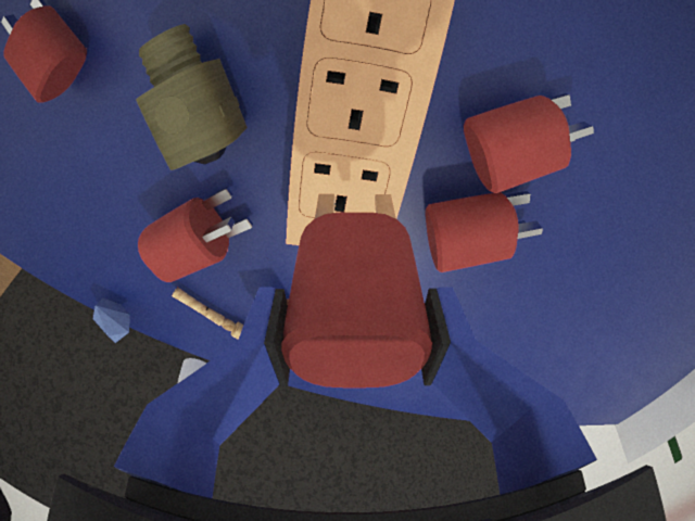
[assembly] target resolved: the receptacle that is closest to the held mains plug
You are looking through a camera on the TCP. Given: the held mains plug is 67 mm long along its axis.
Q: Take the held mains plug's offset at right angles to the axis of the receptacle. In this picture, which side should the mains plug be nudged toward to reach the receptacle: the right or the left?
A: It should be nudged toward the left.
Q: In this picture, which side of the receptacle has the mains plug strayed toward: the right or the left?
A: It has strayed toward the right.
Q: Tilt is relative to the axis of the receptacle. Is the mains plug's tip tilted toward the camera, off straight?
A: Yes.
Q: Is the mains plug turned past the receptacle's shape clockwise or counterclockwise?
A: counterclockwise
